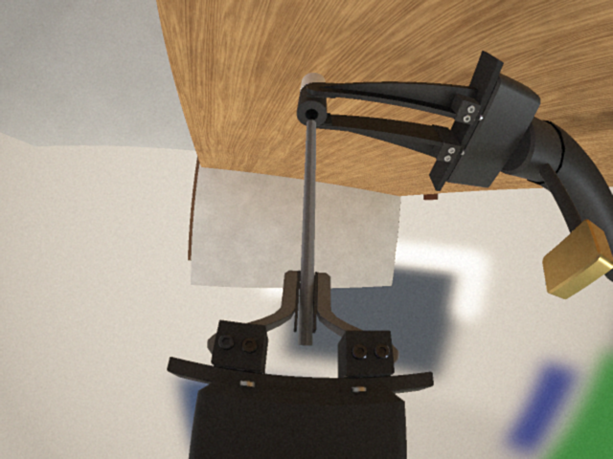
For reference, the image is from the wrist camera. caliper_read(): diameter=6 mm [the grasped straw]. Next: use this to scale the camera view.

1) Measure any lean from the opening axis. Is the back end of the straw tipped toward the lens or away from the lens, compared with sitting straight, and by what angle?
Away from the lens, 11°

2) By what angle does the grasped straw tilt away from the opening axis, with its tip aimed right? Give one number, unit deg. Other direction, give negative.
-1

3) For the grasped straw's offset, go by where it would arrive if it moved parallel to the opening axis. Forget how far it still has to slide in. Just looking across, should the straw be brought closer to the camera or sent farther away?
closer

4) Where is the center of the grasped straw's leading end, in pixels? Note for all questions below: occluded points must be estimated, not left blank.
[311, 123]

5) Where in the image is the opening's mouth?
[311, 114]

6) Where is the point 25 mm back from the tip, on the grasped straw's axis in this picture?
[310, 152]

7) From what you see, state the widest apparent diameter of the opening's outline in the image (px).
14

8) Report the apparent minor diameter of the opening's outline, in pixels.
11

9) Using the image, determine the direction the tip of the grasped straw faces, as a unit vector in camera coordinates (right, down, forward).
[0.03, -0.91, 0.42]

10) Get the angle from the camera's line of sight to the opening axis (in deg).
28

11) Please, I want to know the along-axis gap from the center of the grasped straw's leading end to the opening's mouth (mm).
4.7

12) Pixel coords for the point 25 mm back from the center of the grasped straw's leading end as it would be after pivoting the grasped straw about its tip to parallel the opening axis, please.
[310, 146]
